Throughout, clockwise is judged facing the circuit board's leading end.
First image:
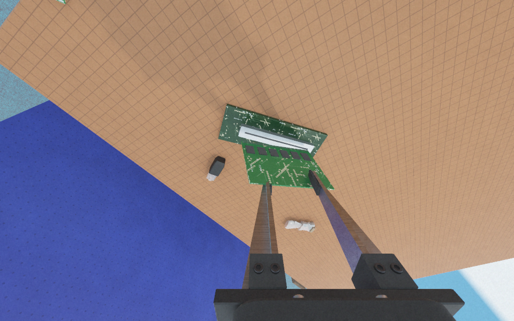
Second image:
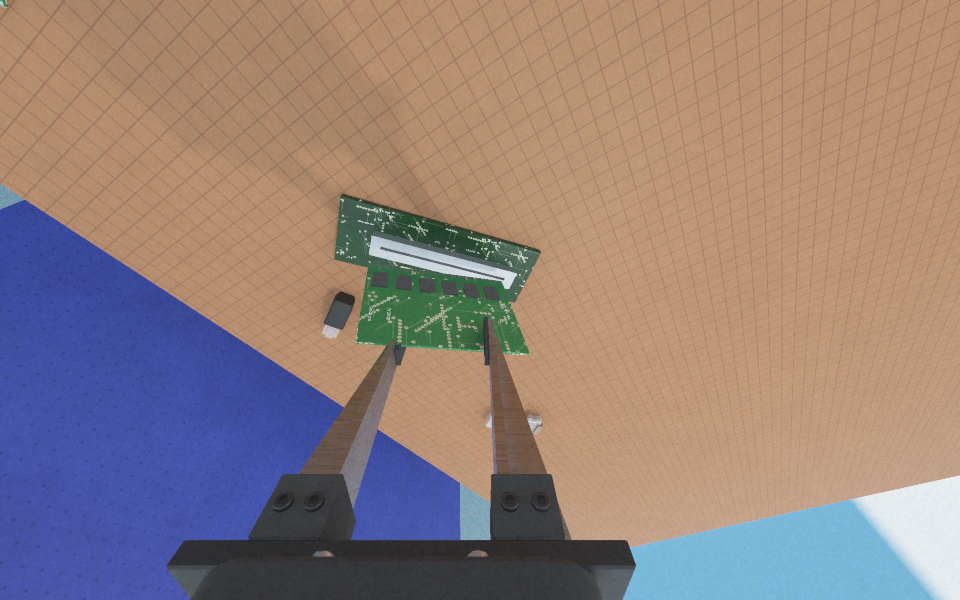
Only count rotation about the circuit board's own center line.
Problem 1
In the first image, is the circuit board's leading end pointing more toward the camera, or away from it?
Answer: away
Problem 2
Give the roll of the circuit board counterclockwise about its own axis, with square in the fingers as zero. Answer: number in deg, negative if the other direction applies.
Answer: 15
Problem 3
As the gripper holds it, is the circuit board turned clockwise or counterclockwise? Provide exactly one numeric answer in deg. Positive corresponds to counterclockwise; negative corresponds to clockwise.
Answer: 15
